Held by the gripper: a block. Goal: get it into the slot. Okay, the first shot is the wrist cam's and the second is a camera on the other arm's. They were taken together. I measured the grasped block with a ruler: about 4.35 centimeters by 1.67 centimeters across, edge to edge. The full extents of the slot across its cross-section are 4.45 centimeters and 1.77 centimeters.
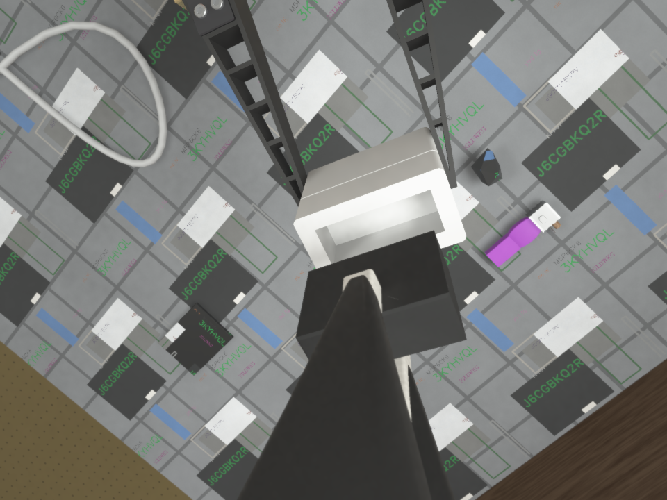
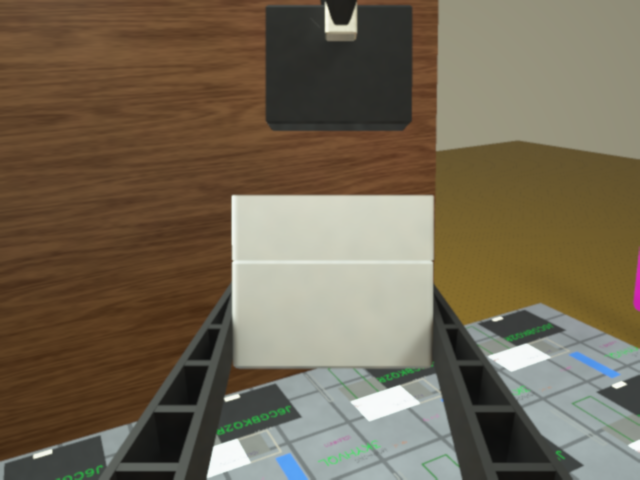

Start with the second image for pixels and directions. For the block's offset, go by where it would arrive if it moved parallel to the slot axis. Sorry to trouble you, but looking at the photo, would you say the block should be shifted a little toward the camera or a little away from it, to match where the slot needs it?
toward

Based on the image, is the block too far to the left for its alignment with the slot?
No
